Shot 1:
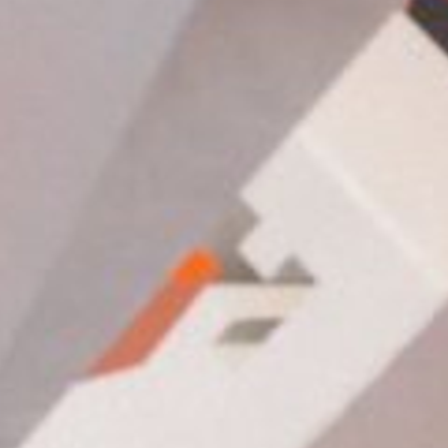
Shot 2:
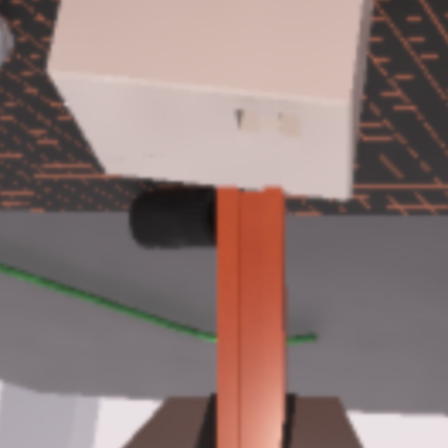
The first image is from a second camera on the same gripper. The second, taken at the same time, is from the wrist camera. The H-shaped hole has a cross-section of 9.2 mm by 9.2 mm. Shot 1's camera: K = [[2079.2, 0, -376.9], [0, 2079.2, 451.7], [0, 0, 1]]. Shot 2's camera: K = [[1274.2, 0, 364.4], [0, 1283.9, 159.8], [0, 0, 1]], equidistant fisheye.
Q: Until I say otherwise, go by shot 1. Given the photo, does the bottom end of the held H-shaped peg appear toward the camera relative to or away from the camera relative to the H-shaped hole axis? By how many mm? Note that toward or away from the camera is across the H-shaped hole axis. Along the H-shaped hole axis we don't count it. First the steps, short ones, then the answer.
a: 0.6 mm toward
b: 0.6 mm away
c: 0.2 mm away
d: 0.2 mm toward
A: Shot 1: tip at (137, 272), H-shaped hole at (235, 283)
Shot 2: tip at (252, 193), H-shaped hole at (268, 123)
Let g be the gap along the axis, d the offset away from shot 1's camera, and s the offset downward in shot 1
s ≈ -0.6 mm
In shot 1 it looks 6.3 mm out along the axis: 0.54 g + 0.84 d = 6.3
In shot 2 it looks 10.1 mm out along the axis: 0.94 g + 0.25 d + 0.21 s = 10.1
Solving: g = 10.7 mm, d = 0.6 mm
=> b

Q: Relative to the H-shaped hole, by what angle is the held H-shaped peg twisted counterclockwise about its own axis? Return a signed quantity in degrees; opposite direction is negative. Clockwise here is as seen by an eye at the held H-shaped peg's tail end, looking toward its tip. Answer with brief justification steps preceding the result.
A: Across its tip, its midline runs from (94, 227) to (181, 319)
Matched to the H-shaped hole, that would run from (94, 227) to (181, 319)
So it's rolled about 0°
=> 0

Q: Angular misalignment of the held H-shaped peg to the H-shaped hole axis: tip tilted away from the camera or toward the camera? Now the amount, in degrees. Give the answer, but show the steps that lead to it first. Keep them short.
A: If it were straight, the held H-shaped peg would be seen about 36° from end-on
It's seen about 34° from end-on
Its tail end leans 36 - 34 = 2° toward the camera, so its tip points away from the camera
=> away, 2°
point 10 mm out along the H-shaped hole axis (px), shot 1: (150, 282)
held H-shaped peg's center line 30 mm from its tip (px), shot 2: (252, 408)
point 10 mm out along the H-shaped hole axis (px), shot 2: (259, 190)
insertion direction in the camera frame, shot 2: [0.11, -0.94, 0.31]
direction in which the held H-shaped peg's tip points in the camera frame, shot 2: [-0.01, -0.97, 0.24]
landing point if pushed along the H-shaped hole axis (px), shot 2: (262, 122)
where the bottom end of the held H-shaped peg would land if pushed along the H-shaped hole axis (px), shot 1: (228, 274)
